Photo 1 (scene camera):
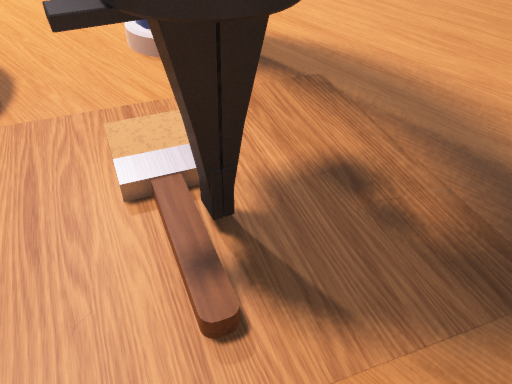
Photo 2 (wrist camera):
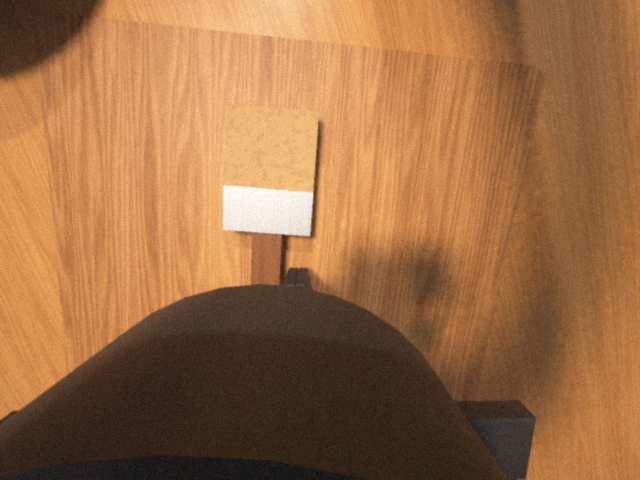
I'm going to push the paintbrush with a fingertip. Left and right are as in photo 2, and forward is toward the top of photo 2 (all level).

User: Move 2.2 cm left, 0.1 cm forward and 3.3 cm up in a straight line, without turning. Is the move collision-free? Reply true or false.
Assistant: true
